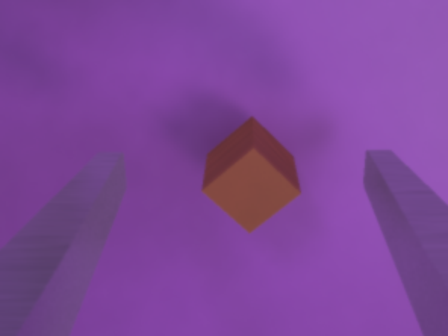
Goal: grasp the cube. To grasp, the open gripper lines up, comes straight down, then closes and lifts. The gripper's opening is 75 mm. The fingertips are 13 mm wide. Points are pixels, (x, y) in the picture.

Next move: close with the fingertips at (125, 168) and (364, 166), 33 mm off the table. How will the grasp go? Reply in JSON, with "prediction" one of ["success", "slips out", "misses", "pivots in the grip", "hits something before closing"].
{"prediction": "misses"}
